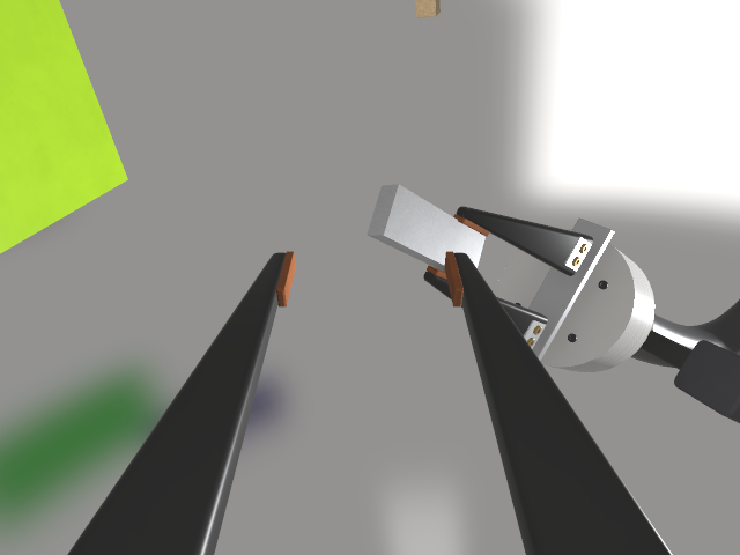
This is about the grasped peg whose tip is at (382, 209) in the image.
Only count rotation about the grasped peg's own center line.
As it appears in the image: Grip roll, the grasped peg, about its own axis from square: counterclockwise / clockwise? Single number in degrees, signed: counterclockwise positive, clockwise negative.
18

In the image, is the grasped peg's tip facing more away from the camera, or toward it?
Toward

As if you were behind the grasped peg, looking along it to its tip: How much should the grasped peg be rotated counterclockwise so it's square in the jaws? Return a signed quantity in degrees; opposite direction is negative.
18

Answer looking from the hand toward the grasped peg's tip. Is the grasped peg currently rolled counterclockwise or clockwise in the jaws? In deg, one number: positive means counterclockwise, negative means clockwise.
-18

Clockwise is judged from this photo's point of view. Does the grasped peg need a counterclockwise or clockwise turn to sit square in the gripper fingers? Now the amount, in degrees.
Clockwise, 18°
